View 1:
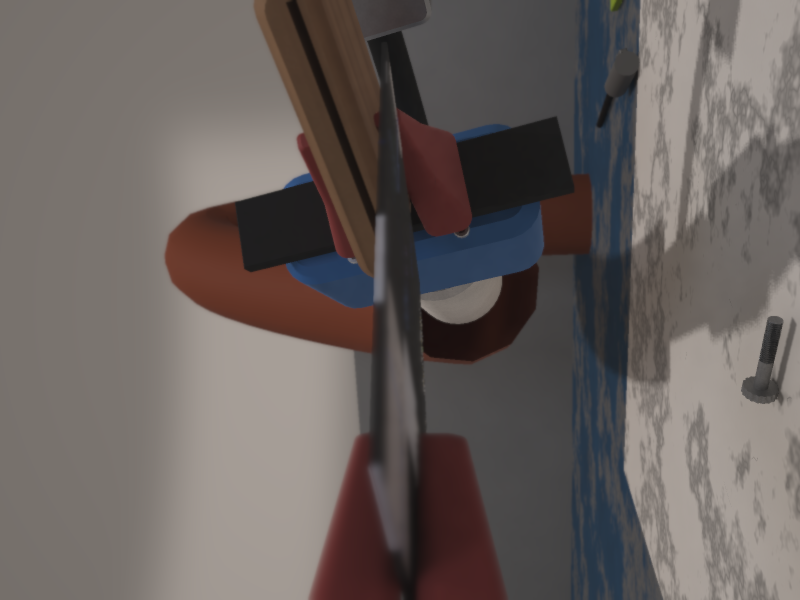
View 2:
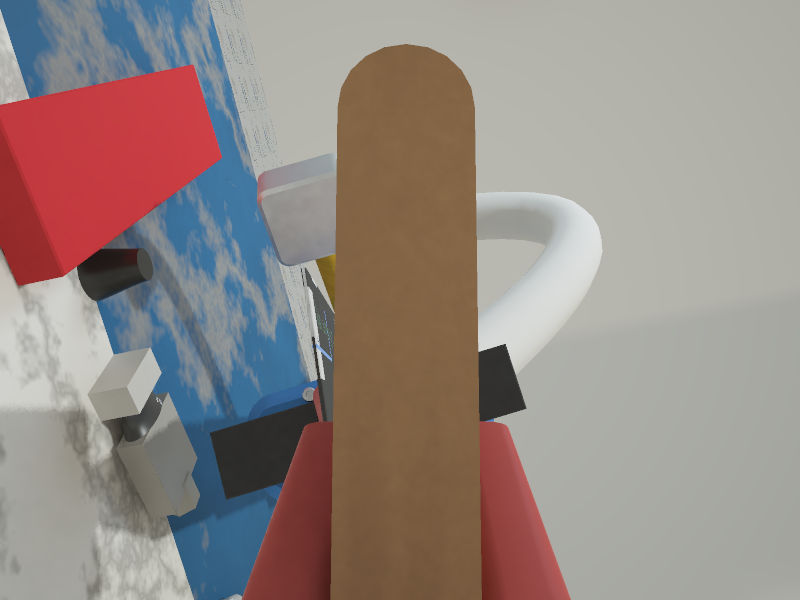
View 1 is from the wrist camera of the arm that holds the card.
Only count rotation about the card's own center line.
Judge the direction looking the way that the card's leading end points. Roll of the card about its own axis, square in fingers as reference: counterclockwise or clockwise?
counterclockwise

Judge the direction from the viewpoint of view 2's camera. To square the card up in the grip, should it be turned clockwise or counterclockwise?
counterclockwise

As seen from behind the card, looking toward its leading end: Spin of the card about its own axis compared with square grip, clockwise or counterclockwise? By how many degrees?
counterclockwise, 7 deg

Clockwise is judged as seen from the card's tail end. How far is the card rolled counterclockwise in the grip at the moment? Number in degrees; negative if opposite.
7

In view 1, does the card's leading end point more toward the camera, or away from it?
away
